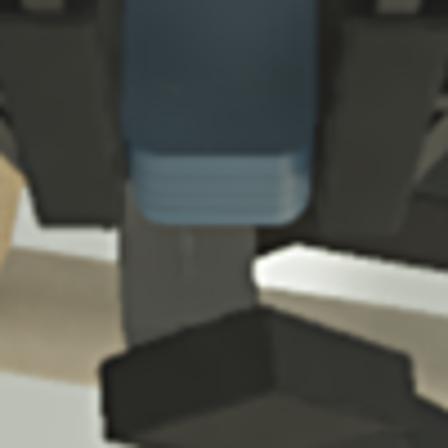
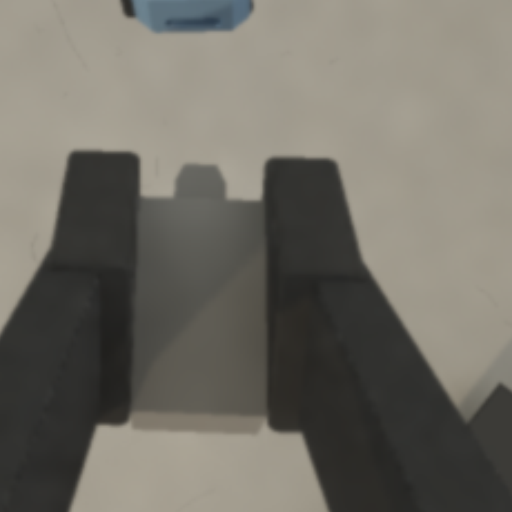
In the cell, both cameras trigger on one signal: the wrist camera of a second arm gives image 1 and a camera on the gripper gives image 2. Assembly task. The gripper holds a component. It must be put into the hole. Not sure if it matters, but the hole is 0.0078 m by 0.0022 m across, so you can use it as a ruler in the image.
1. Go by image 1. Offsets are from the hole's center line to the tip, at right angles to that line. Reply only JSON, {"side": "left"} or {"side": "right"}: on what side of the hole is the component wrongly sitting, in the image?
{"side": "left"}
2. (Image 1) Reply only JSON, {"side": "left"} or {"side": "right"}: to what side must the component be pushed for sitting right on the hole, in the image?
{"side": "right"}
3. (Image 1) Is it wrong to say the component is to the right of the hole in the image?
Yes
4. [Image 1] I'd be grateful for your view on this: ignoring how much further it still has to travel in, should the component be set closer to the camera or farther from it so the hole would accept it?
closer
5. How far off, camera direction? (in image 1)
1 mm too far from the camera.
